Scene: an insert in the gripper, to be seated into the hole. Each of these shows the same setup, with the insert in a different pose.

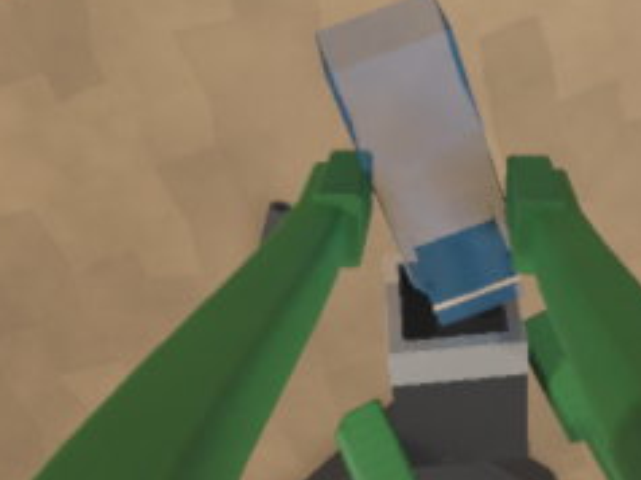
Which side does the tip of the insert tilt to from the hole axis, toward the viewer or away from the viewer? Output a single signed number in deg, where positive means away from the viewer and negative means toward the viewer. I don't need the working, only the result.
0
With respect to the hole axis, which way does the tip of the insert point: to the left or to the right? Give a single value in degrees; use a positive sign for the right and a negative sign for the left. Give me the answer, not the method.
12
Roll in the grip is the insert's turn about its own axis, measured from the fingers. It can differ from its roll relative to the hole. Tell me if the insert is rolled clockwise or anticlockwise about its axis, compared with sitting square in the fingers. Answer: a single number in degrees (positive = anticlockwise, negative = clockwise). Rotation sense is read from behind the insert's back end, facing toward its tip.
14
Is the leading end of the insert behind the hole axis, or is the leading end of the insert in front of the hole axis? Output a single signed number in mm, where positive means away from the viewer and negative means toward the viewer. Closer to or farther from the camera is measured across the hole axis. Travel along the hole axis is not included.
1
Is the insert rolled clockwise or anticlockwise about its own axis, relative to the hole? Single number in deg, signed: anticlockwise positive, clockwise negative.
8

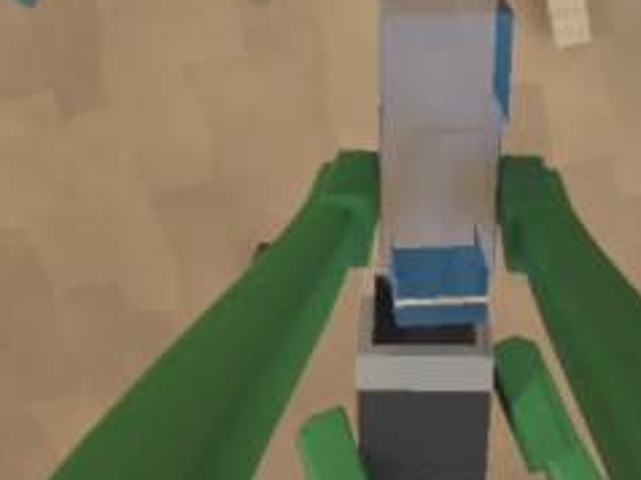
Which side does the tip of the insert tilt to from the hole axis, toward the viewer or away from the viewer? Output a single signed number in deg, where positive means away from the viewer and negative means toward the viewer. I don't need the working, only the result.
-6
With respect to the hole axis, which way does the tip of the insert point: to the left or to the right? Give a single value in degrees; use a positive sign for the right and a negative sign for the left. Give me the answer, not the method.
0
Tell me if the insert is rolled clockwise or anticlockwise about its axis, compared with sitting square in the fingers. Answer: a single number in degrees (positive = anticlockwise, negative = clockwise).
8
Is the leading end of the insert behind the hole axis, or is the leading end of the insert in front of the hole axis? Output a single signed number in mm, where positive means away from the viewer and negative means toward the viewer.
-5
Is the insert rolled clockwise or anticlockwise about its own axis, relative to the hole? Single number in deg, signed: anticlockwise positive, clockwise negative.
5

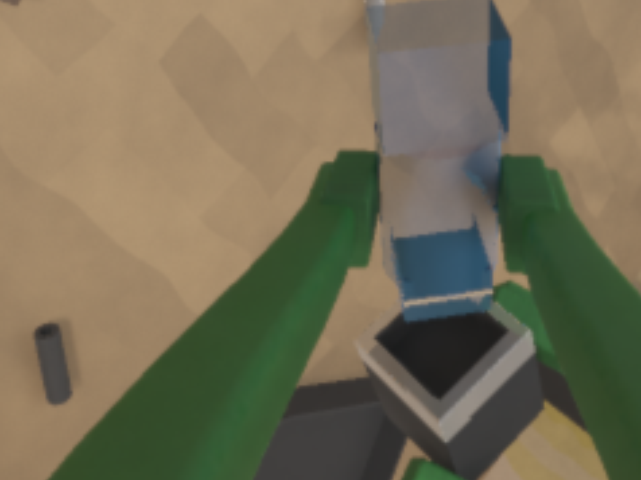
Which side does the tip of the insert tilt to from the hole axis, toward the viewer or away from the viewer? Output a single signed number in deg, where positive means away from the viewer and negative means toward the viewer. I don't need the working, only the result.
-9
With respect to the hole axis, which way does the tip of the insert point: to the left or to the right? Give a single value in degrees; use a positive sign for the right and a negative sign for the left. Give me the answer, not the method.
-11
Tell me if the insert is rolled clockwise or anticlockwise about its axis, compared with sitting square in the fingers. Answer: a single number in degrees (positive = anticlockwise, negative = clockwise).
12
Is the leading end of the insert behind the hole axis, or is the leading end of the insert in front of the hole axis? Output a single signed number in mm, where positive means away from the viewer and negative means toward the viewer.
2
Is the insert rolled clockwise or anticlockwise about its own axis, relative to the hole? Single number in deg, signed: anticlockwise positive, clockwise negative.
-32

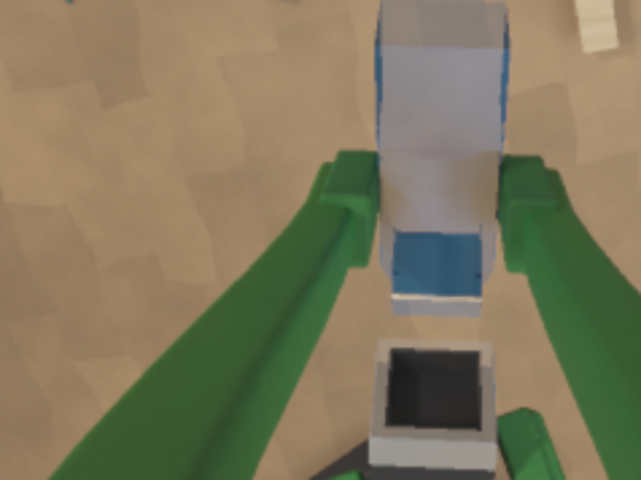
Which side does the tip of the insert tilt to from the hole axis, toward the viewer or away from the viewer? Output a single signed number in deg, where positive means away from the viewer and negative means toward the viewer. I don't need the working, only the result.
0
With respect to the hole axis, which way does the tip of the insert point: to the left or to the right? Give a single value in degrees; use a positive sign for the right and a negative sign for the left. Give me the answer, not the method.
0
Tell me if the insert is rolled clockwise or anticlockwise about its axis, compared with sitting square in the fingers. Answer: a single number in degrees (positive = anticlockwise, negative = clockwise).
0
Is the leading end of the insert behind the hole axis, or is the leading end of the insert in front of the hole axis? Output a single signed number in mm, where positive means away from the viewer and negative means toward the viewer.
0
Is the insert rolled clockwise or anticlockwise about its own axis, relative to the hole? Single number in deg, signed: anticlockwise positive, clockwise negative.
0

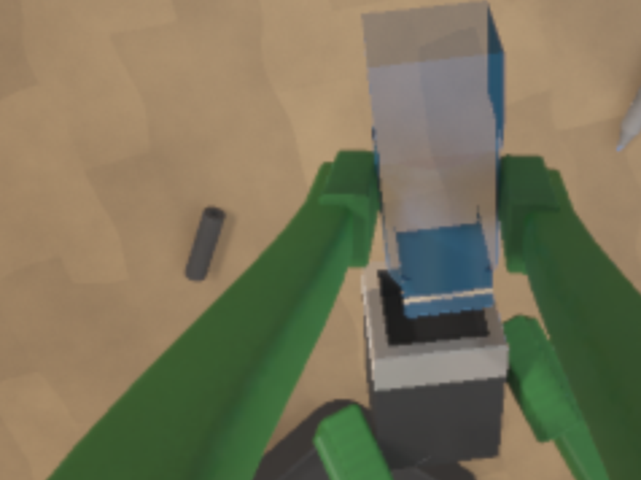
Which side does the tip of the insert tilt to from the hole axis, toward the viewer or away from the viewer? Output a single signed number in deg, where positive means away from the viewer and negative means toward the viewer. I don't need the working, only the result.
4
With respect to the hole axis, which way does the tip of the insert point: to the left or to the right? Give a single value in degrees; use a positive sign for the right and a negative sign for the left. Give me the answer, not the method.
3
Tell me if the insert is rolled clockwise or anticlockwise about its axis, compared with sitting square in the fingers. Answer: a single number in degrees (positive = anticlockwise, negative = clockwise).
9
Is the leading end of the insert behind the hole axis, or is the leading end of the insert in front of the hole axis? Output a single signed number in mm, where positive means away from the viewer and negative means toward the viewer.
-1
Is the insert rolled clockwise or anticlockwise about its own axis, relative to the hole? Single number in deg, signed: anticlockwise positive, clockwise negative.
-1

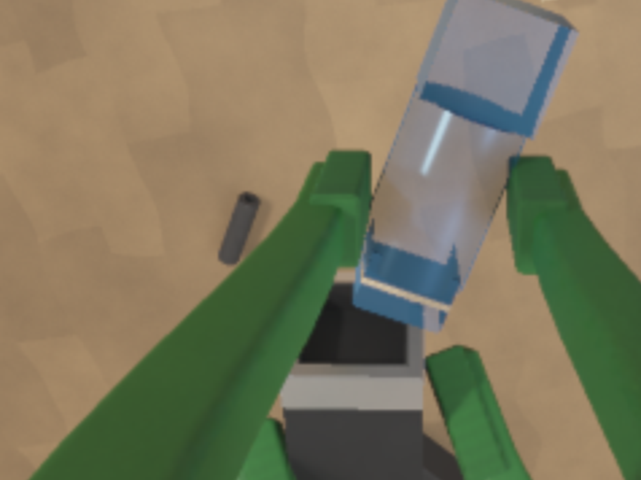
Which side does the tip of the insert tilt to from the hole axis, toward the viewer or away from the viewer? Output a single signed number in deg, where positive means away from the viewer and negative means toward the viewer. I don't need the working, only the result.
-19
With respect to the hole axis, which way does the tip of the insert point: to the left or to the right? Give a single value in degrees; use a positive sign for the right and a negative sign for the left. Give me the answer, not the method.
-22
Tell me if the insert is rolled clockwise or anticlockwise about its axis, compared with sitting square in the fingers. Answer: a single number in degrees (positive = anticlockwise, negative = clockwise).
4
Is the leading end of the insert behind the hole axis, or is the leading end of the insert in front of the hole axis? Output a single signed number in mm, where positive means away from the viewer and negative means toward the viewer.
0
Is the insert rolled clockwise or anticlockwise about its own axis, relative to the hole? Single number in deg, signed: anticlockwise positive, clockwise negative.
-2

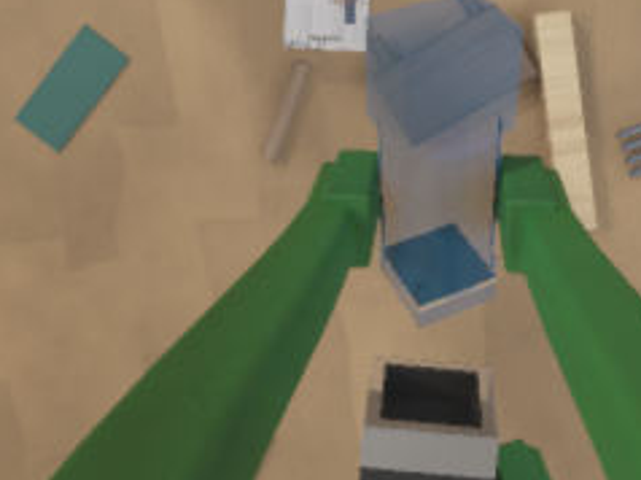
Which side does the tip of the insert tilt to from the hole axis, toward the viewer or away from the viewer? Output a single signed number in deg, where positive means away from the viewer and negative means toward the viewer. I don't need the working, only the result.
20
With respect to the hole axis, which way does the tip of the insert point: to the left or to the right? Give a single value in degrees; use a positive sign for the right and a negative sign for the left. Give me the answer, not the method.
3
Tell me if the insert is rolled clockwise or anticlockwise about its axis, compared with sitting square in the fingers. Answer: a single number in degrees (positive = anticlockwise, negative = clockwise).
29
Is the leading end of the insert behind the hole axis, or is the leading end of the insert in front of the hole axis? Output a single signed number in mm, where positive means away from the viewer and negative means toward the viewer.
-2
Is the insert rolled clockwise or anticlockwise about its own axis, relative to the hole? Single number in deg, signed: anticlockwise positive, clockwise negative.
29

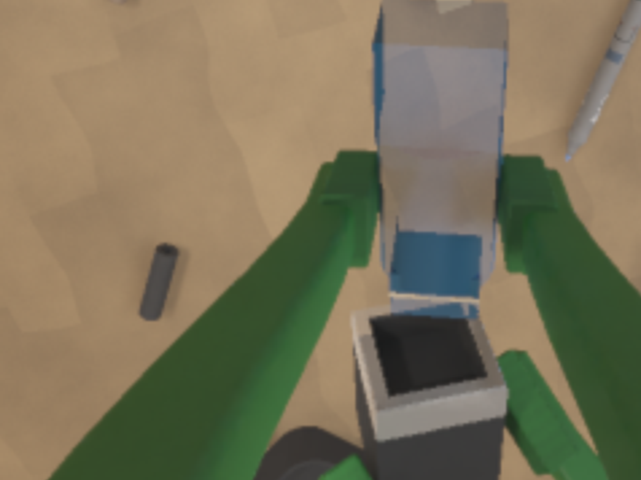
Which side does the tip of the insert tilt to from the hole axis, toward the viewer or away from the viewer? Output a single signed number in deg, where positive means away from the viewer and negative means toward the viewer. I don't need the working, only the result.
0
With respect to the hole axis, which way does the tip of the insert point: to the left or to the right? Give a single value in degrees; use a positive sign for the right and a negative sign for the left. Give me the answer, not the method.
0
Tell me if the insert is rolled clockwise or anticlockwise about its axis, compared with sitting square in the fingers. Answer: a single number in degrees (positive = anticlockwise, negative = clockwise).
-3
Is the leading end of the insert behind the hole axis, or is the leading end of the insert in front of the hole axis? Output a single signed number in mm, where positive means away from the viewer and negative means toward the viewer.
2
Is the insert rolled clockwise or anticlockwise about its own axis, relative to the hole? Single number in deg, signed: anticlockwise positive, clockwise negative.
-18
